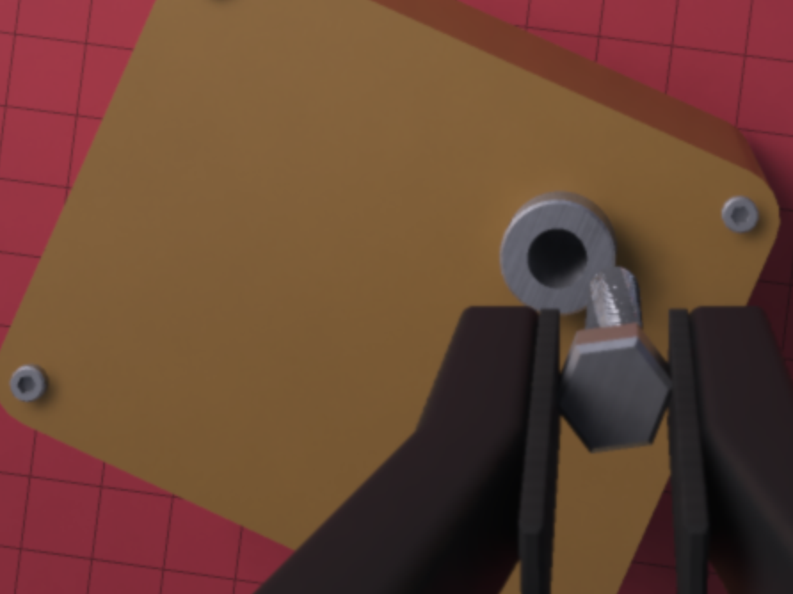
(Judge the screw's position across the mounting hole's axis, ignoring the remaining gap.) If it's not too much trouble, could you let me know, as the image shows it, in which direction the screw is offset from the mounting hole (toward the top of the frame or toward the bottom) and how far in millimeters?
Toward the bottom of the frame, 1.0 mm
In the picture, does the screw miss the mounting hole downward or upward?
It misses downward in the picture.
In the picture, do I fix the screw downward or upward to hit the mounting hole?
Fix it upward in the picture.
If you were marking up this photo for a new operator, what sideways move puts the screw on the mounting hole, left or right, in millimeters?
Left, 7.5 mm
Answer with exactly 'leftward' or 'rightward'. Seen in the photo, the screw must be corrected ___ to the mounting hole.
leftward
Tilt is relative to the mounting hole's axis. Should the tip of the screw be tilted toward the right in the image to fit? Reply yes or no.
yes
